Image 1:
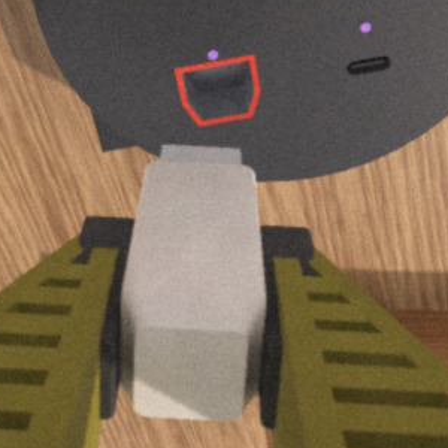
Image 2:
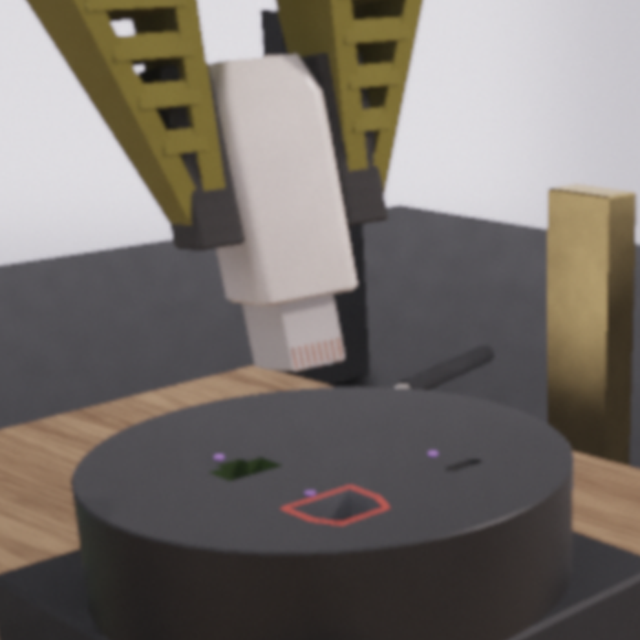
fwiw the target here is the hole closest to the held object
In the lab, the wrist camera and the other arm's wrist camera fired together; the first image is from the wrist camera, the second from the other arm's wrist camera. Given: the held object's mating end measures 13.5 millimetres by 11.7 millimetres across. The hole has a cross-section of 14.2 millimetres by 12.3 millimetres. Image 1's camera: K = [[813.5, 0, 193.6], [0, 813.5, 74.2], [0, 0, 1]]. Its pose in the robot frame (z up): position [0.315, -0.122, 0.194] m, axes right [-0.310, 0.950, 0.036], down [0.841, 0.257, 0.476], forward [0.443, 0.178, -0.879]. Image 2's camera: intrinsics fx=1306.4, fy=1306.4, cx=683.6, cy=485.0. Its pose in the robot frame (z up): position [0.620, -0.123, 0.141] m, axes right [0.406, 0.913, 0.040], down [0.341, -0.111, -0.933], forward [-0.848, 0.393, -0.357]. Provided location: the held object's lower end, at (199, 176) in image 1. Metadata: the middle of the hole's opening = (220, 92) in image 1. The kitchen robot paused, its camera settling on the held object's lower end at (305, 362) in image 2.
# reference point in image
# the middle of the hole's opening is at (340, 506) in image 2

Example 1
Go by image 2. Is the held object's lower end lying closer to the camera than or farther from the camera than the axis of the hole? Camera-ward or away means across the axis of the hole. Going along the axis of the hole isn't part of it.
closer
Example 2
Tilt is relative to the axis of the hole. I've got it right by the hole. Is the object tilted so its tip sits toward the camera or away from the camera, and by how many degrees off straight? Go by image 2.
Tip toward the camera, 6°
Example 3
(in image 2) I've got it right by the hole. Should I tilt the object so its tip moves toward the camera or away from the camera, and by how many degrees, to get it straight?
Tip away from the camera, 6°
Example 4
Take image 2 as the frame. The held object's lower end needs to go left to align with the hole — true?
no
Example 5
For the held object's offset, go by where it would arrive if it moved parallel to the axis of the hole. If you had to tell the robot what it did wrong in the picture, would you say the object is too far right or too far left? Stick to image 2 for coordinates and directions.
I'd say it's too far left.
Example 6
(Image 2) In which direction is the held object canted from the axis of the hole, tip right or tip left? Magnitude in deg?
right, 7°
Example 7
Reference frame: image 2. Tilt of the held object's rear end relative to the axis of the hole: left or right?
left
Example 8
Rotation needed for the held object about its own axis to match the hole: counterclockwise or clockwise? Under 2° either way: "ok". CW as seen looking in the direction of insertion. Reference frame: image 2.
counterclockwise
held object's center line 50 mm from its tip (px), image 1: (189, 372)
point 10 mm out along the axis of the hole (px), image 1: (223, 117)
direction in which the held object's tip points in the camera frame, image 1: [0.03, -0.35, 0.94]
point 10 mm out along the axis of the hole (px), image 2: (337, 455)
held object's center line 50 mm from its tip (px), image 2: (247, 62)
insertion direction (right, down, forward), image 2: [-0.04, 0.93, 0.36]
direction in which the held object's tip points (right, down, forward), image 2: [0.10, 0.95, 0.30]
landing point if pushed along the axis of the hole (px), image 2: (315, 513)
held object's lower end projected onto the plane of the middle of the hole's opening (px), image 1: (194, 95)
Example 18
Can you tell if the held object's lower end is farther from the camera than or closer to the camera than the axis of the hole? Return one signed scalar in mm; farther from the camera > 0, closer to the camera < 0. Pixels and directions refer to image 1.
0.0
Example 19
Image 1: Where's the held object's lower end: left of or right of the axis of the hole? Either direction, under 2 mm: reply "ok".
left
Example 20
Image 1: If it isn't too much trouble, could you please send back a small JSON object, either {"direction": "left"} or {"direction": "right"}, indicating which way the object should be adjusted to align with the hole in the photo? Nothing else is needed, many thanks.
{"direction": "right"}
